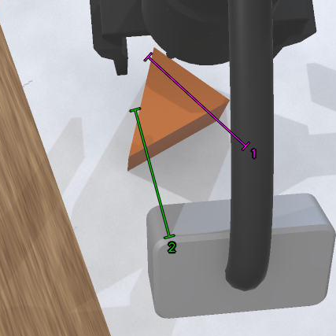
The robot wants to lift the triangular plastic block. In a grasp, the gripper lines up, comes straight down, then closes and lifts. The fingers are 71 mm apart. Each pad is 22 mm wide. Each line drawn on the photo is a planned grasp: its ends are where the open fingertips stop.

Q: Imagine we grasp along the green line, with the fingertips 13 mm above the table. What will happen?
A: A finger hits the triangular plastic block on the way in.
